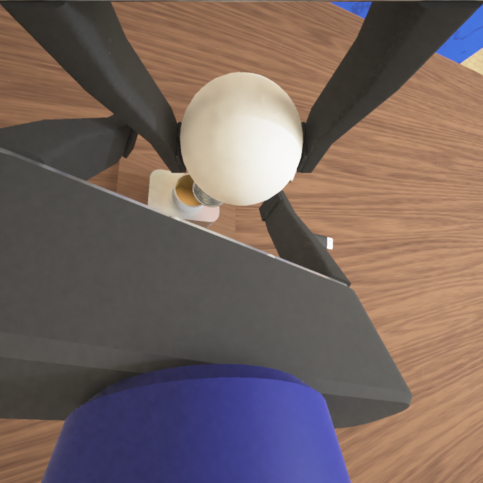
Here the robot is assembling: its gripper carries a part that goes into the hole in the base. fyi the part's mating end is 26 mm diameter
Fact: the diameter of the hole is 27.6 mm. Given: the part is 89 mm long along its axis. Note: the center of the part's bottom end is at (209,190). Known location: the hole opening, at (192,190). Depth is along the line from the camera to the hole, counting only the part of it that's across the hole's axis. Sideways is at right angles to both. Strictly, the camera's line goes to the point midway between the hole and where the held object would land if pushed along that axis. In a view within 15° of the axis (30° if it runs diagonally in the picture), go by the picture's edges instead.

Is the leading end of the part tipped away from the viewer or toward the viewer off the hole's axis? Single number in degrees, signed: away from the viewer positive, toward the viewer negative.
0.0
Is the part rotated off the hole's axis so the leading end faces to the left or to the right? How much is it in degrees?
0.0°
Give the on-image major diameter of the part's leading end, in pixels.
33
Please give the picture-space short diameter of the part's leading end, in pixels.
29
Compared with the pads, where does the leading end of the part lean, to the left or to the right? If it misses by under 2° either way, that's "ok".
Left
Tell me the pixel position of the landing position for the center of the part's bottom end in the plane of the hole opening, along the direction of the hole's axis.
(200,203)
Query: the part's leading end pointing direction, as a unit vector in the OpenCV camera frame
[-0.38, 0.18, 0.91]
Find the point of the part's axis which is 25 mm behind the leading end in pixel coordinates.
(220,176)
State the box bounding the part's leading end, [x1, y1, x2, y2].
[193, 175, 225, 206]
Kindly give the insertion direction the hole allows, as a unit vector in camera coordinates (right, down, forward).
[-0.38, 0.18, 0.91]
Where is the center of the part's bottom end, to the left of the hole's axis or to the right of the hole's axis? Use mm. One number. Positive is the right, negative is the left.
11.4
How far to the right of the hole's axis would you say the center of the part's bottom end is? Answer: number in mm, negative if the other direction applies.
11.4
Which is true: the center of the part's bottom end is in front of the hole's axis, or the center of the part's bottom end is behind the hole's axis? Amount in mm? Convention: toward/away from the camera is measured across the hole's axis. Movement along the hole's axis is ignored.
6.7 mm in front
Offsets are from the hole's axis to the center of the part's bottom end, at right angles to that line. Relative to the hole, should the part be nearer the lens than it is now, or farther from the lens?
Farther
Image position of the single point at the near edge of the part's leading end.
(202,203)
